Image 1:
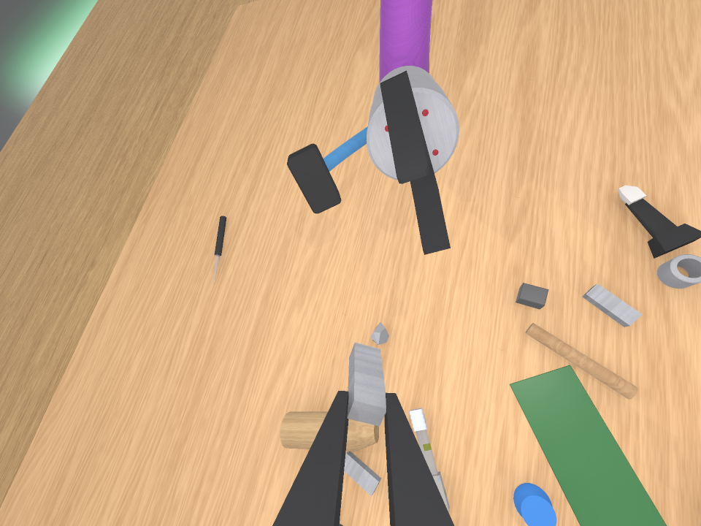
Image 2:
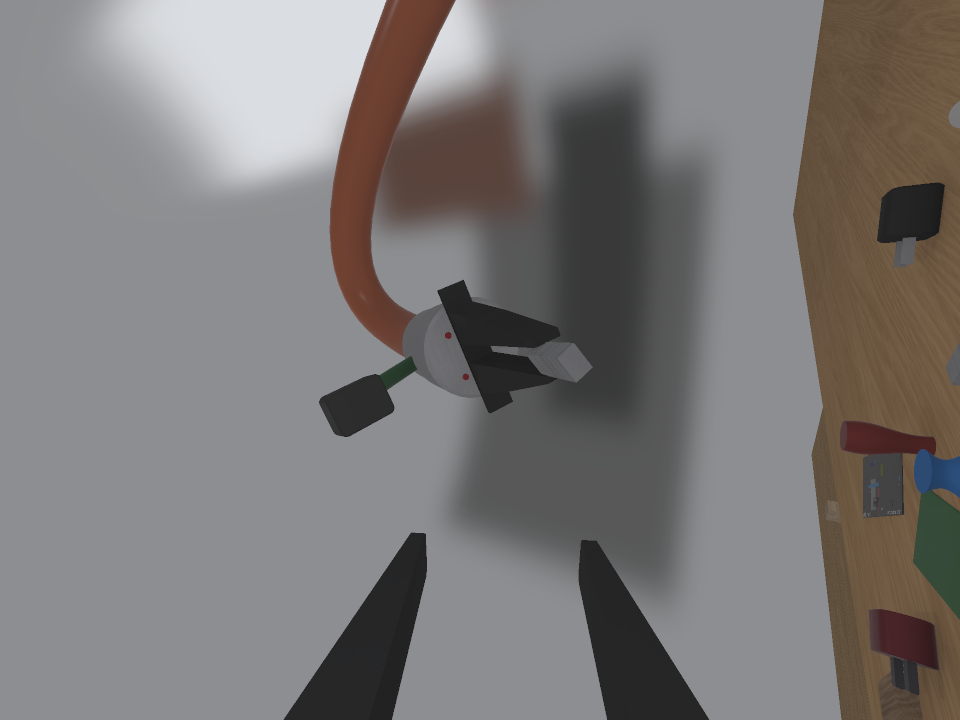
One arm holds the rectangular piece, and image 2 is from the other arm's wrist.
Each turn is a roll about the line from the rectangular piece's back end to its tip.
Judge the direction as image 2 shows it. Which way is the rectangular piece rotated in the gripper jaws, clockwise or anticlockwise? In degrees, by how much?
17° anticlockwise
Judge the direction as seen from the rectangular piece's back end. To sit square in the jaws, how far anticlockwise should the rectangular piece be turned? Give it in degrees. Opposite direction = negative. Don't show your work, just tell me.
17
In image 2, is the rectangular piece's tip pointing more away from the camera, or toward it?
toward
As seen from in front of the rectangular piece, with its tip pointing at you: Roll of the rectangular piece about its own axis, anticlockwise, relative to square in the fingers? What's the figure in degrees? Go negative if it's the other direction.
17
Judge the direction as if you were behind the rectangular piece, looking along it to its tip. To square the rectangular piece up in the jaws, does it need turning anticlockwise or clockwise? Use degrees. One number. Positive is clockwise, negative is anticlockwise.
-17
